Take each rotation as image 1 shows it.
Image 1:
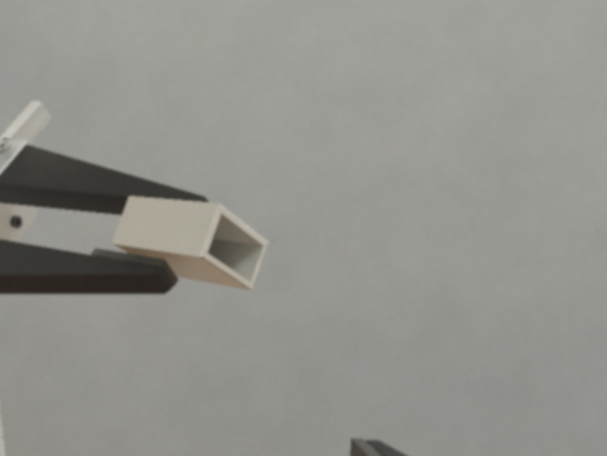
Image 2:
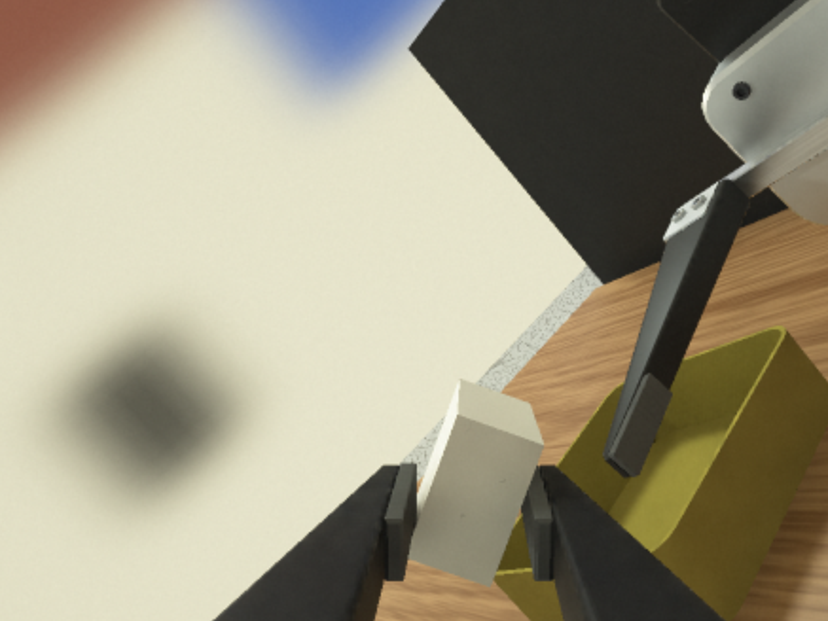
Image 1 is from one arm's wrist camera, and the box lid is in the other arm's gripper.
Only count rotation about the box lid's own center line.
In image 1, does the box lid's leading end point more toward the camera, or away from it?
toward

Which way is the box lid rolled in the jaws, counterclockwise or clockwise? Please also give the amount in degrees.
counterclockwise, 20°

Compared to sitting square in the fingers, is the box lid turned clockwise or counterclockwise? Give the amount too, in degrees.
counterclockwise, 20°
